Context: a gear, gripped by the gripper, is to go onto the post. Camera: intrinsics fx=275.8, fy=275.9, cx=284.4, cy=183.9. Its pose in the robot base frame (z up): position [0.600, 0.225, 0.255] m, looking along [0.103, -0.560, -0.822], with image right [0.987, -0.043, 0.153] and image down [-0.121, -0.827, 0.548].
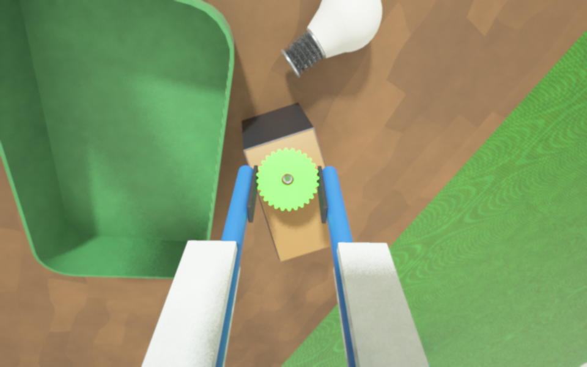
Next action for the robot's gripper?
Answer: It's lined up and straight, so guide it straight on.
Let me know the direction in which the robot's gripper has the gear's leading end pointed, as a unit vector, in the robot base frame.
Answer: [0.13, -0.52, -0.84]
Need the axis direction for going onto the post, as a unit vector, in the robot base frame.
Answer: [0.12, -0.52, -0.85]
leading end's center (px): (287, 179)
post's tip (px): (287, 178)
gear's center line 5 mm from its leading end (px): (287, 179)
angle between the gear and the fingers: 36°
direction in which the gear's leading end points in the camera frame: [0.02, -0.05, 1.00]
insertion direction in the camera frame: [0.01, -0.05, 1.00]
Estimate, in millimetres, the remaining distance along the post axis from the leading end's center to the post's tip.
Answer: Unclear from nearly end-on: about 8 to 26 mm. A look from the side would help.
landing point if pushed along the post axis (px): (287, 178)
